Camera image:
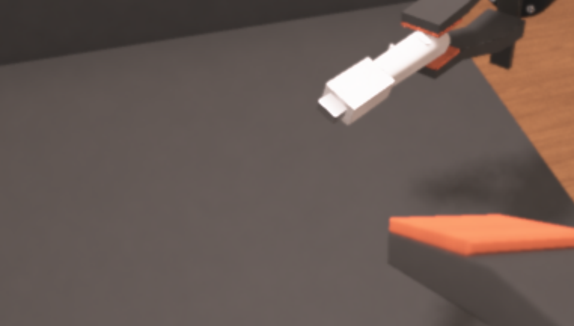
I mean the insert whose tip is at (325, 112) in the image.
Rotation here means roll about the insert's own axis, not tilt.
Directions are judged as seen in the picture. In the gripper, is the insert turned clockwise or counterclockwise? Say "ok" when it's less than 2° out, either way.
clockwise
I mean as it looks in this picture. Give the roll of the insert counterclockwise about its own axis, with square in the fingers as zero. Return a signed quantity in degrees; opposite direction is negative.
-21
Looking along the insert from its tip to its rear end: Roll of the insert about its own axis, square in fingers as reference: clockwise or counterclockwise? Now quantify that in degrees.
clockwise, 21°
